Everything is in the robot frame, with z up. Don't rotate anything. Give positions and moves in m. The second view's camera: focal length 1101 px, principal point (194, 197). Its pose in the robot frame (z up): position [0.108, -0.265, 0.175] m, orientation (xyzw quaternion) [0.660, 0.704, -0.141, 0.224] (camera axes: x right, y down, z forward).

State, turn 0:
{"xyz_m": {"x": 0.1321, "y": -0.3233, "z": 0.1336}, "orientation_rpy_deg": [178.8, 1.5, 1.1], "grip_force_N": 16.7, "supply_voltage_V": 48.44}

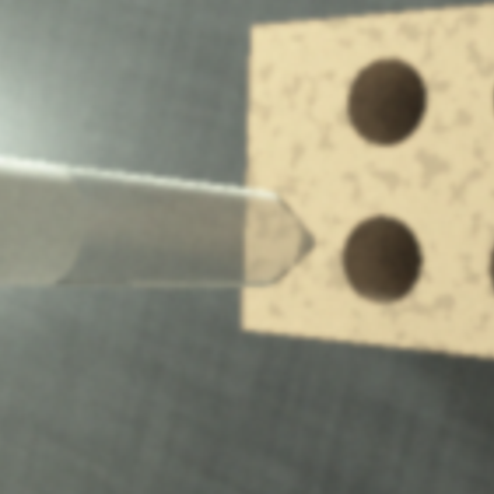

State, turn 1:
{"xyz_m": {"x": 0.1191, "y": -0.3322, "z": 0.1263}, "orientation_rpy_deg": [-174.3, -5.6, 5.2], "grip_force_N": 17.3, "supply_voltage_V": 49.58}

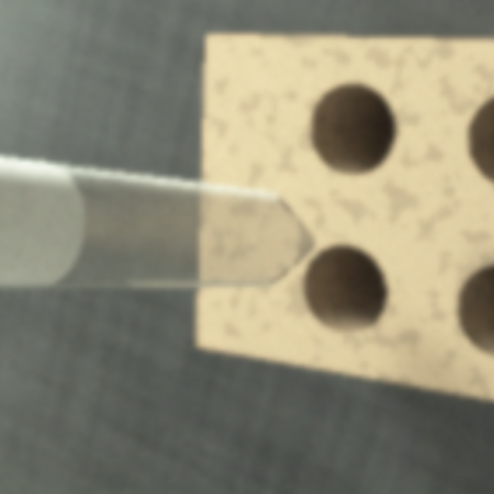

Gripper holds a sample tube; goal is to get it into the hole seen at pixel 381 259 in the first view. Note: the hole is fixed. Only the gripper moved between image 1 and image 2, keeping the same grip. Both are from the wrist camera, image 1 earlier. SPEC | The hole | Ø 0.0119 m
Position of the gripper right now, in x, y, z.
{"x": 0.1191, "y": -0.3322, "z": 0.1263}

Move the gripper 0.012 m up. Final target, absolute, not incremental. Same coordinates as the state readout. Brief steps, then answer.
Now at {"x": 0.1191, "y": -0.3322, "z": 0.1263}
Move by {"x": 0.0000, "y": 0.0000, "z": 0.0120}
x: 0.1191 + 0.0000 = 0.1191
y: -0.3322 + 0.0000 = -0.3322
z: 0.1263 + 0.0120 = 0.1383
Answer: {"x": 0.1191, "y": -0.3322, "z": 0.1383}

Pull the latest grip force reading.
17.3 N

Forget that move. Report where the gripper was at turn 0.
{"x": 0.1321, "y": -0.3233, "z": 0.1336}
